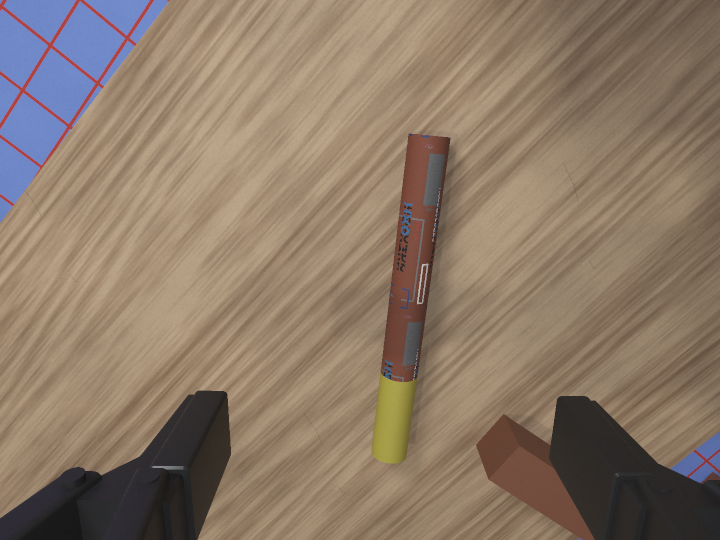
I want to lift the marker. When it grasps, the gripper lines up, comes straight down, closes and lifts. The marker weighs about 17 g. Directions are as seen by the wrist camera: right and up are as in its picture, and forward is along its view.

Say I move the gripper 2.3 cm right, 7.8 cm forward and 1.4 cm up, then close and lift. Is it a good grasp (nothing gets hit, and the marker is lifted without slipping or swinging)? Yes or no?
Yes

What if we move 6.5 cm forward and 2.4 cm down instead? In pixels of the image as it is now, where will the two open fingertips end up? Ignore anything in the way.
[270, 433] and [491, 436]

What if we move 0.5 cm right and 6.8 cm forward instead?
[285, 373] and [502, 376]

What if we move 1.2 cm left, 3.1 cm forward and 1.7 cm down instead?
[218, 445] and [482, 448]

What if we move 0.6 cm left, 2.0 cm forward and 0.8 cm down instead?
[228, 429] and [510, 433]

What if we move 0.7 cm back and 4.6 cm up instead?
[223, 259] and [561, 264]

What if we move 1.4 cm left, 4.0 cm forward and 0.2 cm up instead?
[218, 382] and [469, 386]

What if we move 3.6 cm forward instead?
[256, 392] and [513, 396]

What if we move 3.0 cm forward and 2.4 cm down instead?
[252, 467] and [518, 471]
